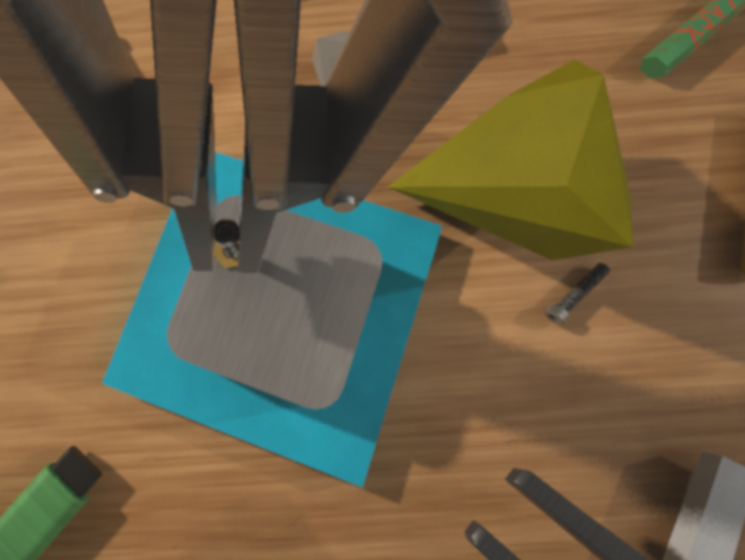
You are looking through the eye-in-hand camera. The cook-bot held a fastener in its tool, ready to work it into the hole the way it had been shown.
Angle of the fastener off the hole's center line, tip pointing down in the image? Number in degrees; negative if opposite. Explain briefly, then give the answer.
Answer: Tip at [231, 250]
20 mm back along its center line: [227, 237]
If it were straight, that would be at [227, 237]
The difference has a component of 0.0 px down in the image
At about 3.25 px/mm, that's 0.0 / 3.25 = 0.0 mm
Its tail end leans asin(0.0 / 20) = 0° that way
=> 0

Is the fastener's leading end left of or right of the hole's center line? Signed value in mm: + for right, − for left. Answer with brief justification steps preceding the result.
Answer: Tip at [231, 250], hole at [231, 249]
Gap along the axis ≈ 0.2 mm
Pushed straight in, it lands at [231, 251]
Its miss has a component of 0.4 px right
Scale that way ≈ 2.95 px/mm
Offset = 0.4 / 2.95 = 0.1 mm
=> 0.1
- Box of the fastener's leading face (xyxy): [224, 244, 239, 257]
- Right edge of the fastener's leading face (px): [239, 250]
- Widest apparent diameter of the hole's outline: 18 px
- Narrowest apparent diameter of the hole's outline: 18 px
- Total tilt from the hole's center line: 0 degrees
